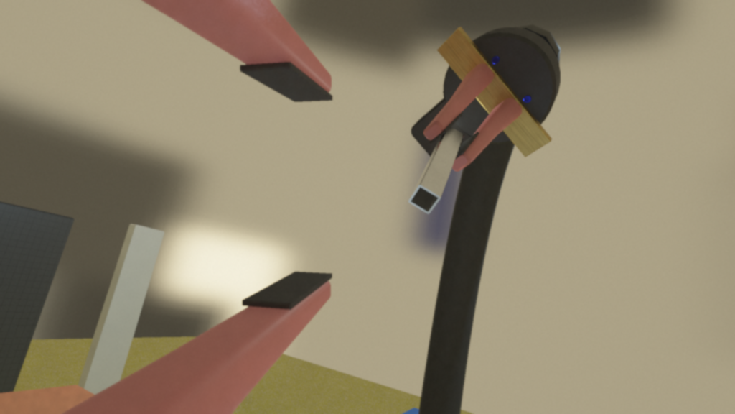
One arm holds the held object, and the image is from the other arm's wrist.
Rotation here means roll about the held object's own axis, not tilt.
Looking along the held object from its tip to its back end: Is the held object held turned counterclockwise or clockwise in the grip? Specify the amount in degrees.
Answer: 17.3 degrees counterclockwise
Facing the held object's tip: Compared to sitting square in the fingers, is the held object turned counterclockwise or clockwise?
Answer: Counterclockwise
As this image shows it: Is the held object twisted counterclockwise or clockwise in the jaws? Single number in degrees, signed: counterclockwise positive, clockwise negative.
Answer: 17.3
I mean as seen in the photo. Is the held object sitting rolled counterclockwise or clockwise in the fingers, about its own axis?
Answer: Counterclockwise
